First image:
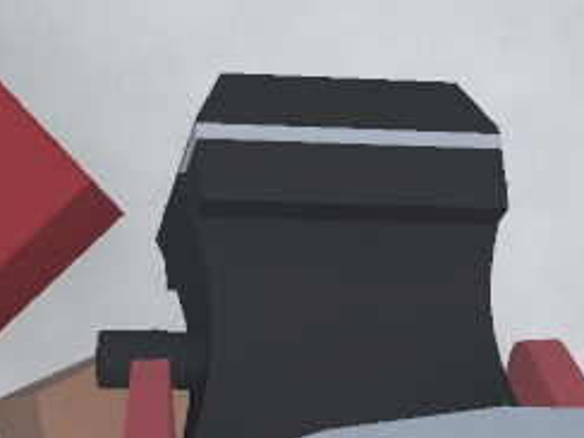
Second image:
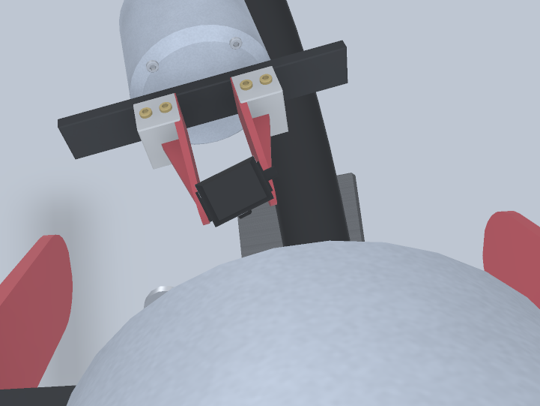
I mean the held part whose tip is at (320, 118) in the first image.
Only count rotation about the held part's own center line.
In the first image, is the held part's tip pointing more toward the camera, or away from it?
away
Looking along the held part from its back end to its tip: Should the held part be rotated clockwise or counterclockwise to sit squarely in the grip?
counterclockwise
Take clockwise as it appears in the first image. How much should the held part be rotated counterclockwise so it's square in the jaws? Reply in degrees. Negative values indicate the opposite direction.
11
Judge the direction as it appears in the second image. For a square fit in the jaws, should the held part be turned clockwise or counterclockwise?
clockwise
